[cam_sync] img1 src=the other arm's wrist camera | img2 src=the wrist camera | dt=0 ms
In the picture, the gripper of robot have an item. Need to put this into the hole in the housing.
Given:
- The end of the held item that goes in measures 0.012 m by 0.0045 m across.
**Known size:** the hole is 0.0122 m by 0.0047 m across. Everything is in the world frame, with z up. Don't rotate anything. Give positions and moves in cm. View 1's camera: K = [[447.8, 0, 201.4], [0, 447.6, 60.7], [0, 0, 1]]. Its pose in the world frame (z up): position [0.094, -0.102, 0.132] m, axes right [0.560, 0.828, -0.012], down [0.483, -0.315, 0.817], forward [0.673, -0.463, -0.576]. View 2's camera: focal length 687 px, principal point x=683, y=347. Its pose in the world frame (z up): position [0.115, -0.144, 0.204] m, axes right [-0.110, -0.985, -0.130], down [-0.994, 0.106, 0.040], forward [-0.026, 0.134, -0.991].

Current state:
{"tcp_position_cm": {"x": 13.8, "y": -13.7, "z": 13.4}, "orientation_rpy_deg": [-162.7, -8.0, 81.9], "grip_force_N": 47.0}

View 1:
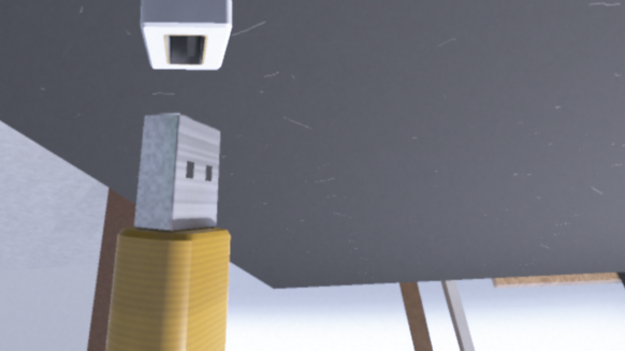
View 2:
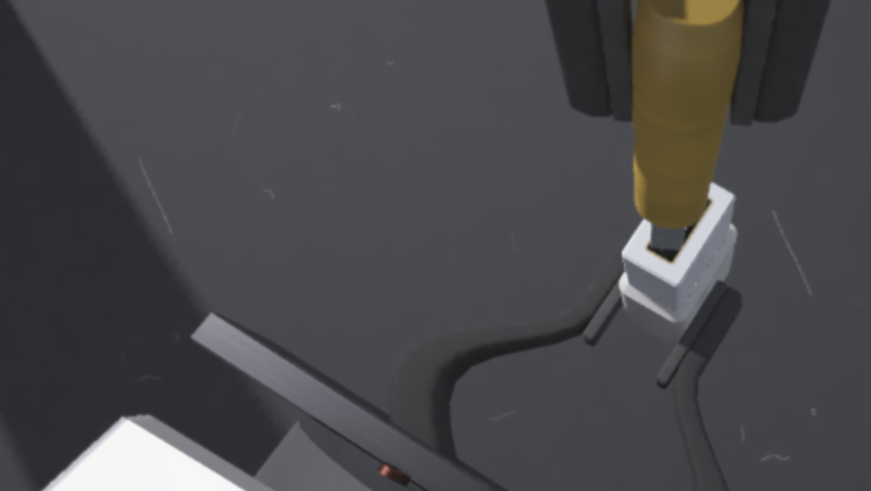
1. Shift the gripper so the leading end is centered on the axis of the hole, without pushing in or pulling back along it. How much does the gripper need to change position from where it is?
{"x": 0.2, "y": -0.2, "z": -0.1}
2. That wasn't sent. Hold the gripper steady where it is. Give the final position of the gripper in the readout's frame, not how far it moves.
{"x": 13.8, "y": -13.7, "z": 13.4}
